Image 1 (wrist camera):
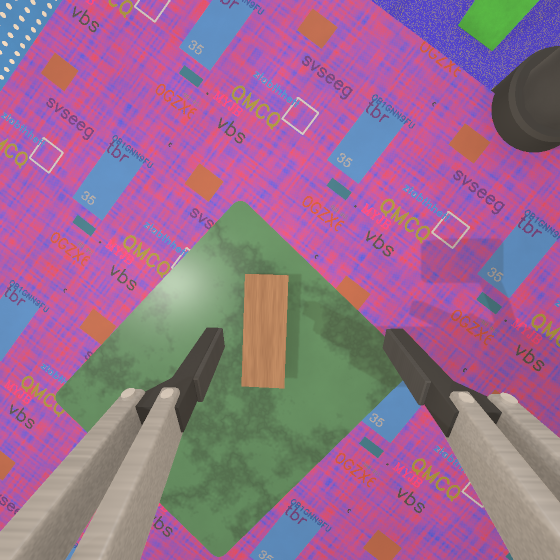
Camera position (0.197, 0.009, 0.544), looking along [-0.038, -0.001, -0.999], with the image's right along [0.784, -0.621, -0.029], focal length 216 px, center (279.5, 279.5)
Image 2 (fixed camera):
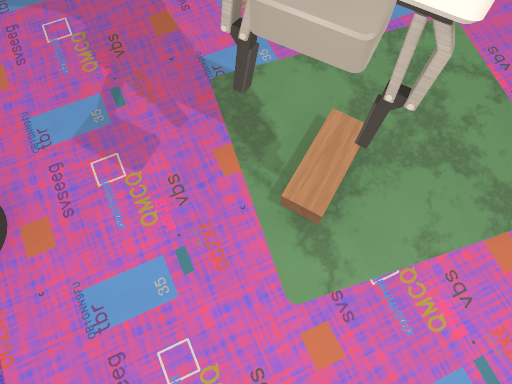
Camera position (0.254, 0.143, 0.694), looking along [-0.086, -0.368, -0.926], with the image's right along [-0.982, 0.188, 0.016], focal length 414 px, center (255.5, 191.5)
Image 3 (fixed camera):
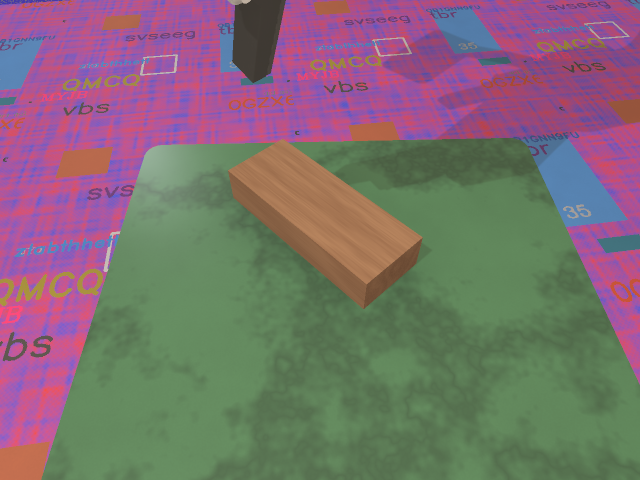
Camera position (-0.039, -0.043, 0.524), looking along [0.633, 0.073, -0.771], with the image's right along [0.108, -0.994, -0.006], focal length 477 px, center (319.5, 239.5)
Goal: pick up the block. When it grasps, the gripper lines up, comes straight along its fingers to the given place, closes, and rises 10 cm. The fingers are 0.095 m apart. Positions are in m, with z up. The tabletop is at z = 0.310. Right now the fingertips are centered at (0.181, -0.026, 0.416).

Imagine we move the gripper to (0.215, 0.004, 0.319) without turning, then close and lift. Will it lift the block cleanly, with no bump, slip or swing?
No

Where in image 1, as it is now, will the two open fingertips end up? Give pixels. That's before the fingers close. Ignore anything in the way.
(257, 268) and (349, 267)
